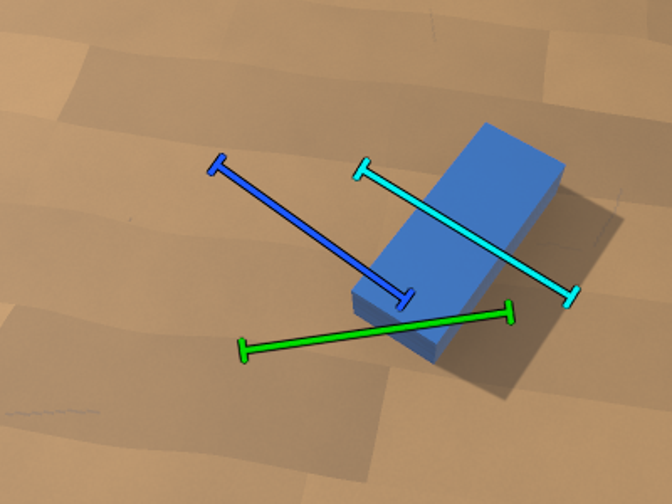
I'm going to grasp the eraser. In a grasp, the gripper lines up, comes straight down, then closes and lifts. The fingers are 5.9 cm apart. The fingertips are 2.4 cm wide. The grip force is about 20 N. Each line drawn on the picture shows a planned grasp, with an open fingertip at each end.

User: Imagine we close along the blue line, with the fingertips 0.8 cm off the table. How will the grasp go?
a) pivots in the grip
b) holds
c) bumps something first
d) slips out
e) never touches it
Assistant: c
